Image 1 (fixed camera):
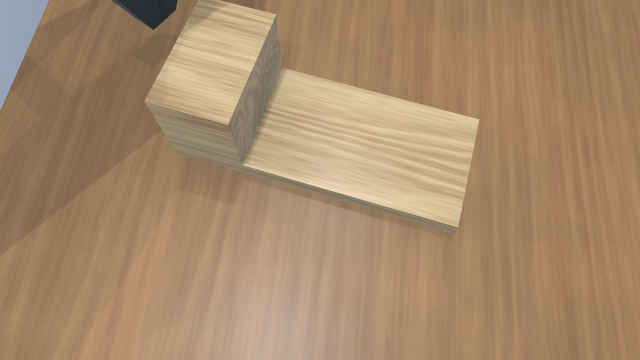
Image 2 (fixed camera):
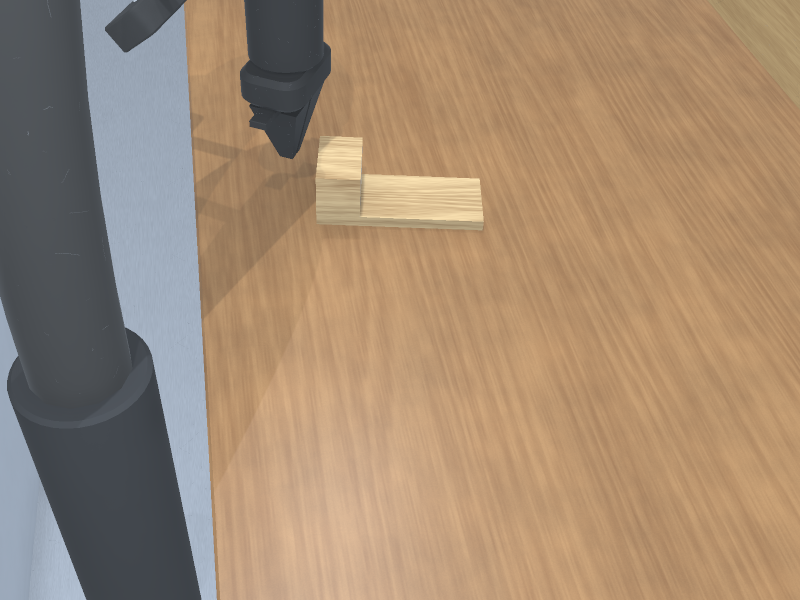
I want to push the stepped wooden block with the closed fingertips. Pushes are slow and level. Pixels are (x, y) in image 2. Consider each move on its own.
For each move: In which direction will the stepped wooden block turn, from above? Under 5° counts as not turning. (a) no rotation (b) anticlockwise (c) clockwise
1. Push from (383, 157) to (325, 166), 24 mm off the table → b
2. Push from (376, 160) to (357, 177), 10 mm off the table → b
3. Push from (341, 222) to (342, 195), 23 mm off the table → c
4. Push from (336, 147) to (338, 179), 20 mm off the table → b
